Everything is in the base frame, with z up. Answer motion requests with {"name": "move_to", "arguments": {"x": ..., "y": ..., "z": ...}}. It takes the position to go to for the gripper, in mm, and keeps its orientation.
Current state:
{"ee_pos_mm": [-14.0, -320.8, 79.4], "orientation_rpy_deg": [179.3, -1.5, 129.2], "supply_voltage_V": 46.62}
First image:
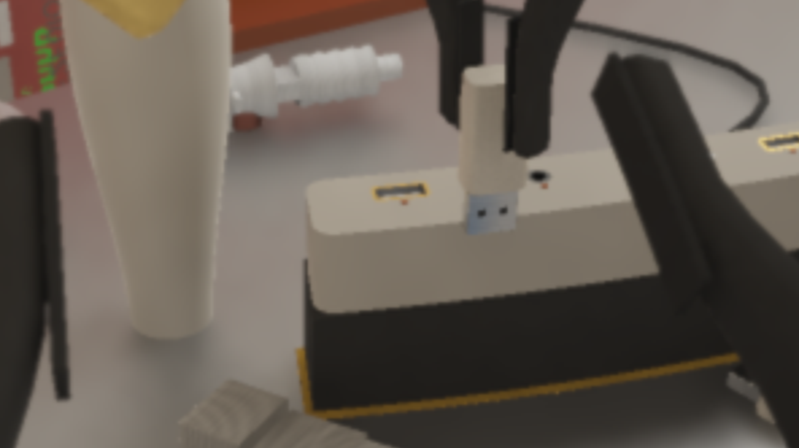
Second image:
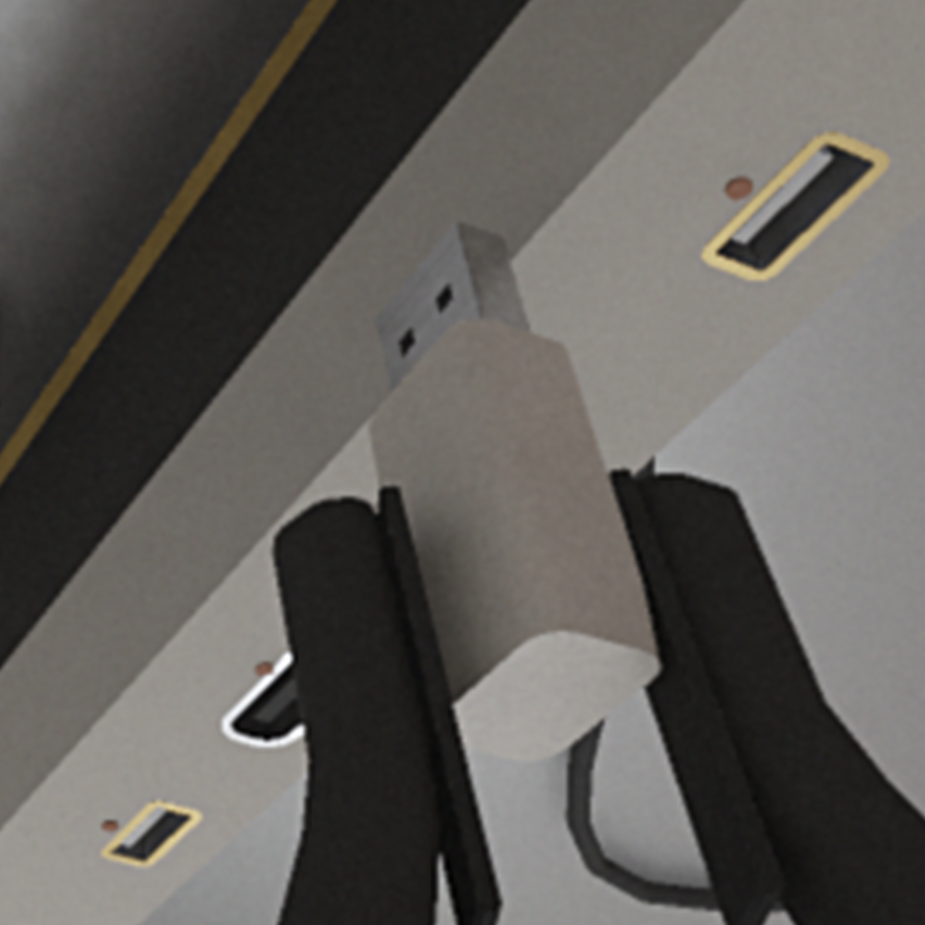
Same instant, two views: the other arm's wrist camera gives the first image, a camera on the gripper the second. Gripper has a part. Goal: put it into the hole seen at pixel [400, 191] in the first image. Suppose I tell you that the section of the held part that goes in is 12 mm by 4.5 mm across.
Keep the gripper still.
{"name": "move_to", "arguments": {"x": -14.0, "y": -320.8, "z": 79.4}}
